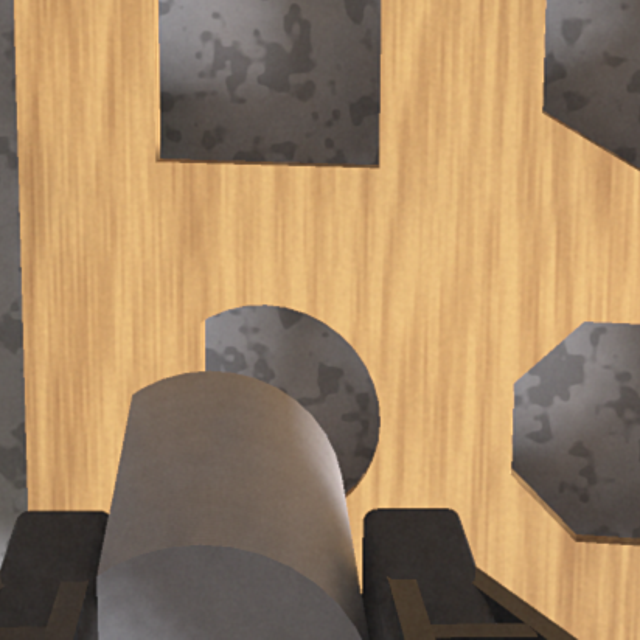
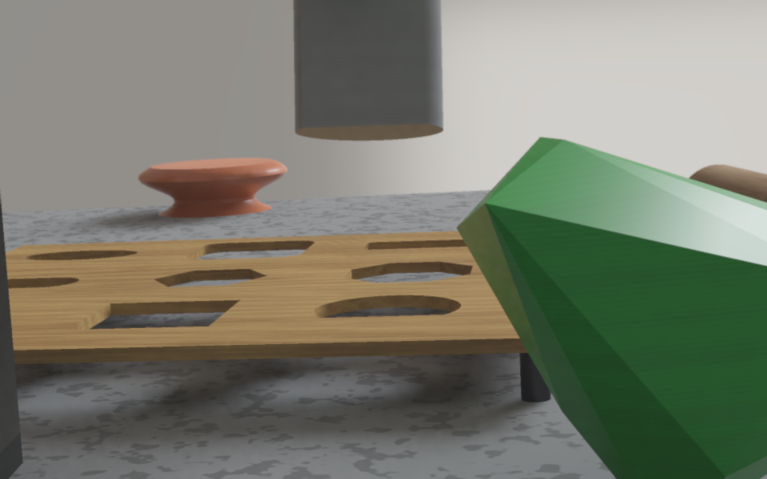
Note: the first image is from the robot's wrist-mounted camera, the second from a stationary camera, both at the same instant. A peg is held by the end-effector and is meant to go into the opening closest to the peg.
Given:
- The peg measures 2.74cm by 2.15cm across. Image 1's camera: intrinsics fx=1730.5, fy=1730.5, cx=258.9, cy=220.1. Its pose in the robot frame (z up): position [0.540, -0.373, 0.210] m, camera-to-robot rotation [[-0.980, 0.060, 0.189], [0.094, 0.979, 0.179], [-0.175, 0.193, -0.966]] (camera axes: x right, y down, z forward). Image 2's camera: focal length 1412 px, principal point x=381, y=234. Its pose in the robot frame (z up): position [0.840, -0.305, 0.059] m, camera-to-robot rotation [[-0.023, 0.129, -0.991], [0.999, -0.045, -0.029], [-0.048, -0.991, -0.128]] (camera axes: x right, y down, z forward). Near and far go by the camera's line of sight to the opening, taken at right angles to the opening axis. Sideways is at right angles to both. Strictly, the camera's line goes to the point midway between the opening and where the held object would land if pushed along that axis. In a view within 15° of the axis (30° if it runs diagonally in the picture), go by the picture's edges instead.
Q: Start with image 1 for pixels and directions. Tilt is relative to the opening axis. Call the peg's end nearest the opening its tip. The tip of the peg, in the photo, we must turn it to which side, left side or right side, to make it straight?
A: right

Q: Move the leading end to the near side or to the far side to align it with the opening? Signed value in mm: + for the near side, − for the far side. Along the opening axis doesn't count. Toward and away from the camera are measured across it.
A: -1

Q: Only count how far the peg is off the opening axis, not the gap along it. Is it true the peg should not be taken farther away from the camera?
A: No

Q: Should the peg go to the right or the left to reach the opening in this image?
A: The right
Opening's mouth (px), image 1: x=266, y=416
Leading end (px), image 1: x=209, y=498
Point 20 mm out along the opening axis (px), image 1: x=235, y=471
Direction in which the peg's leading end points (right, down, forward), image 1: [-0.01, -0.21, 0.98]
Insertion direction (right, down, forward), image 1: [0.17, -0.19, 0.97]
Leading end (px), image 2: x=369, y=131
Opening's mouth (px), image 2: x=386, y=308
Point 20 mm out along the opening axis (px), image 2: x=381, y=202
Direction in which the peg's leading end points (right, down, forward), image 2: [0.02, 1.00, -0.06]
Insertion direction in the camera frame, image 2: [0.05, 0.99, 0.13]
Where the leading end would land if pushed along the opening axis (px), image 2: x=378, y=308
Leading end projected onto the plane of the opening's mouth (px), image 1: x=265, y=403
